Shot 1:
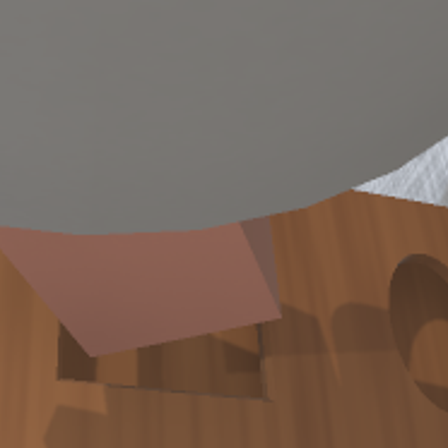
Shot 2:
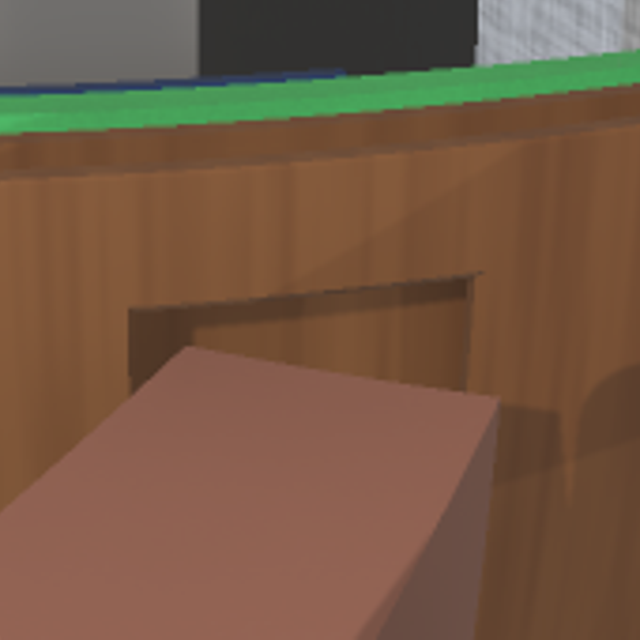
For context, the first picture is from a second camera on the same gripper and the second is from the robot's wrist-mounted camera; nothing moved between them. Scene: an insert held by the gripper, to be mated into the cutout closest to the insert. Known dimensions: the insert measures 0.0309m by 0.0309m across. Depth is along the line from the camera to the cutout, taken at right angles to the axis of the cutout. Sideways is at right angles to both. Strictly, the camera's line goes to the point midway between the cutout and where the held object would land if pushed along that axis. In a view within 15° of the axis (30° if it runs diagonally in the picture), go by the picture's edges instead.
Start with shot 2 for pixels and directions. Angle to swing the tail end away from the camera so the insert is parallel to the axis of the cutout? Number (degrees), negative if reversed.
16.6
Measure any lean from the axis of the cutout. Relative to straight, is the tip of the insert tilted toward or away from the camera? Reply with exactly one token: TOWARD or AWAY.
AWAY
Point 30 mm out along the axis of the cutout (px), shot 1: (217,187)
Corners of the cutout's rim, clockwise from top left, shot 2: (137,316), (478,280), (455,550), (143,592)
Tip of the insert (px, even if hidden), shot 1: (181,261)
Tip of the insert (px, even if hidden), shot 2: (333,505)
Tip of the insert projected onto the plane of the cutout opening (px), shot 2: (305,448)
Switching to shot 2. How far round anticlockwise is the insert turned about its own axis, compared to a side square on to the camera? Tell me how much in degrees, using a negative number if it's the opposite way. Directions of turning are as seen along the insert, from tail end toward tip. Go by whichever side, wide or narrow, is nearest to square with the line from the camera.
24.6
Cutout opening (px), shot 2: (308,446)
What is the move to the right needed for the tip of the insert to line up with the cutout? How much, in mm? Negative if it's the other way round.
0.4
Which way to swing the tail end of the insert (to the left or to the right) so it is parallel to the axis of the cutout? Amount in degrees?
30.3 deg right
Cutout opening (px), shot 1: (166,296)
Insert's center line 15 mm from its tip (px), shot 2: (277,586)
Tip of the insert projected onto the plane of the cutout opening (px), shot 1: (164,297)
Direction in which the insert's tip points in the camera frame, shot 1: [0.43, 0.52, 0.74]
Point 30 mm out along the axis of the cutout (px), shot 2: (394,617)
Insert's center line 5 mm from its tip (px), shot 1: (171,243)
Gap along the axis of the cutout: 11.1 mm
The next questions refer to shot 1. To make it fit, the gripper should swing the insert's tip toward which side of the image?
Left
